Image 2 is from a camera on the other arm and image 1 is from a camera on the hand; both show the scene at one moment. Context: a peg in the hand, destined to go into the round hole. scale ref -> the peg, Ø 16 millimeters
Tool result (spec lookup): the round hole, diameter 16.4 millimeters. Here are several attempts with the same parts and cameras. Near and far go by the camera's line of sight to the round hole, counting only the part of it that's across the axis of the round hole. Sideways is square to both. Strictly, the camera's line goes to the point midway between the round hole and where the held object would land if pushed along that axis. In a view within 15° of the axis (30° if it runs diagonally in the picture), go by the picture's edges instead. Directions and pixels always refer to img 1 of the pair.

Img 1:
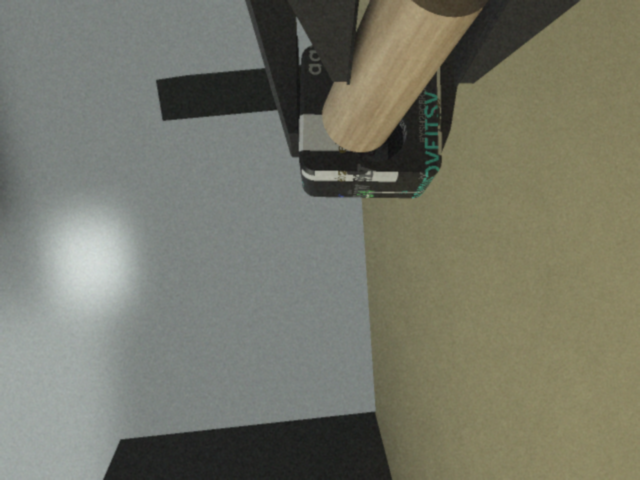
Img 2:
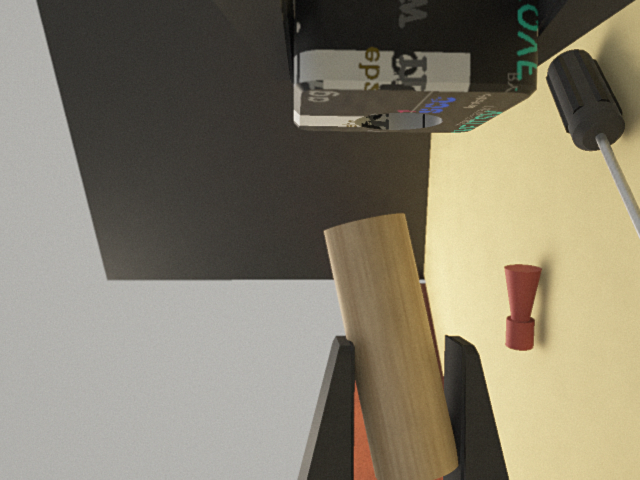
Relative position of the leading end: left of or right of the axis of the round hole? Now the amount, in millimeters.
Left, 4.7 mm
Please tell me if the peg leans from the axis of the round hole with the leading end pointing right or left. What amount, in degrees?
Left, 11°
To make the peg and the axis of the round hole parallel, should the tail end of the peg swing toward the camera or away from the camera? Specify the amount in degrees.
Toward, 8°
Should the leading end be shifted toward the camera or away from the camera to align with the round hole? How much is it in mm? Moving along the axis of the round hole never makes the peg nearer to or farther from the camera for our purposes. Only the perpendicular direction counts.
Away, 5.3 mm

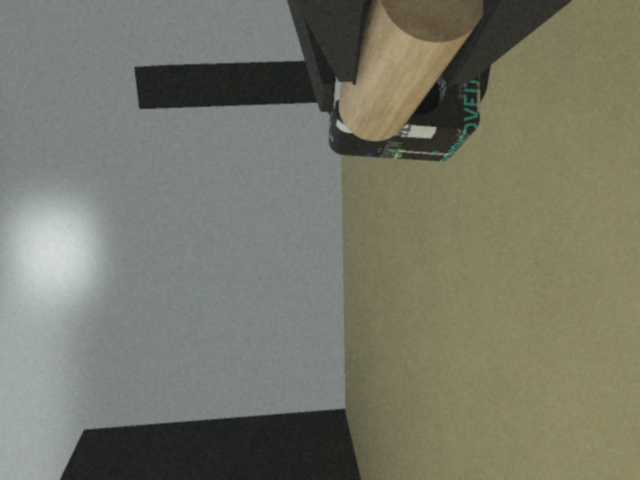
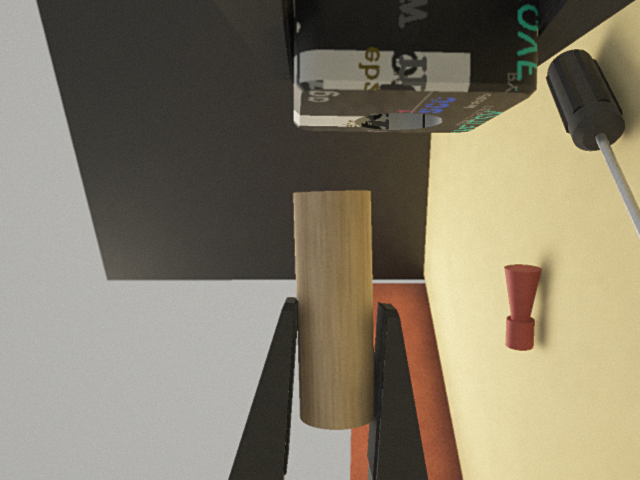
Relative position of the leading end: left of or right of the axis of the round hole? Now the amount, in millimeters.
Left, 6.5 mm
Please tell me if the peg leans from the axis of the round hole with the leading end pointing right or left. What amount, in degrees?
Left, 3°
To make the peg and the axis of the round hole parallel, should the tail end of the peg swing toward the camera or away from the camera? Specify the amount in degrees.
Away, 1°
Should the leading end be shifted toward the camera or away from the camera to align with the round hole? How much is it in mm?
Away, 15.2 mm

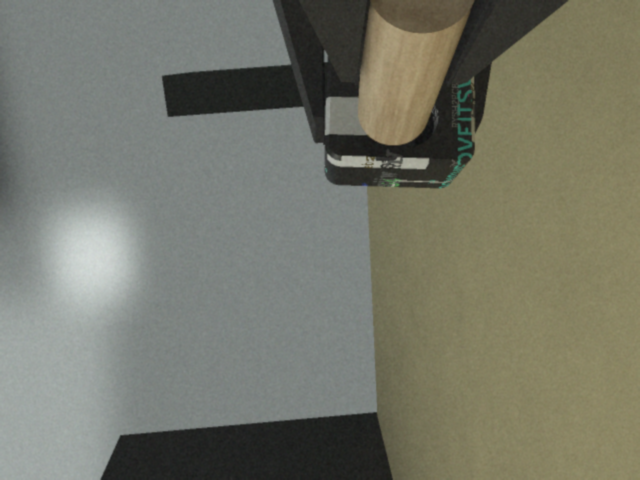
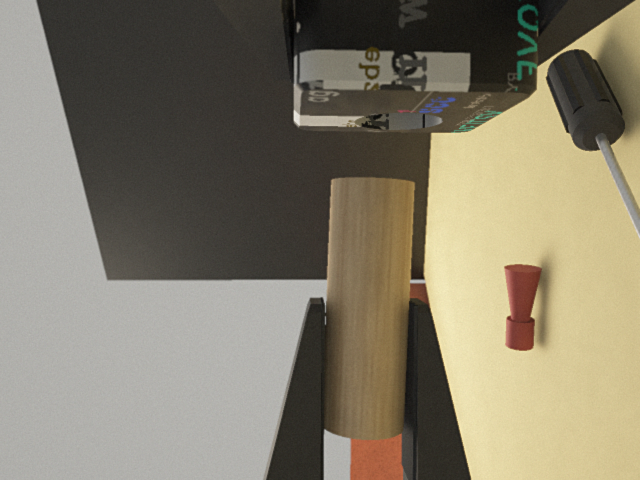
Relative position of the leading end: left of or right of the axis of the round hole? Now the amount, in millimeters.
Left, 2.9 mm
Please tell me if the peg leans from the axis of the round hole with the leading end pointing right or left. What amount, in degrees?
Right, 2°
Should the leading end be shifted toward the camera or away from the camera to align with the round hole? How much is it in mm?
Away, 4.6 mm

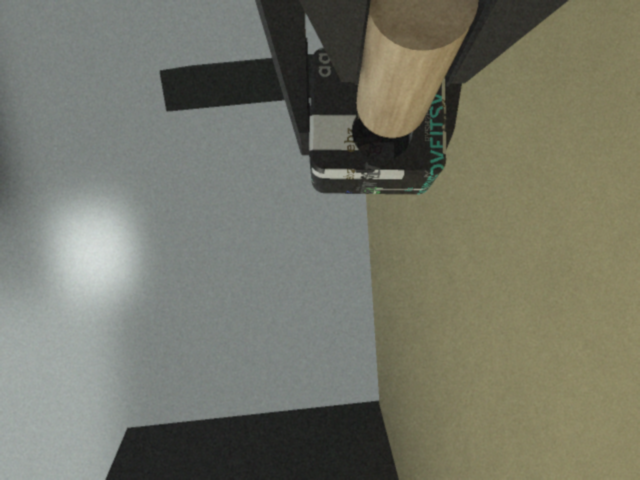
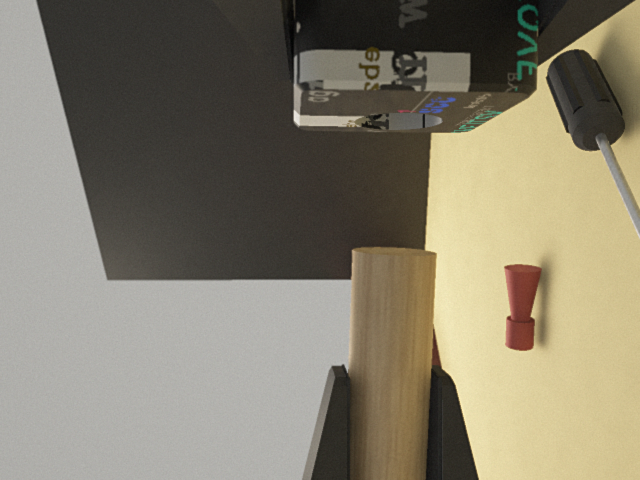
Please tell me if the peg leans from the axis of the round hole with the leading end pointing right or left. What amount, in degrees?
0°
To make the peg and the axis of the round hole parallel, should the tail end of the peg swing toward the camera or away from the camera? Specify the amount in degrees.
Away, 4°
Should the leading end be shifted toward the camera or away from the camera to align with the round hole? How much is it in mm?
Away, 1.9 mm
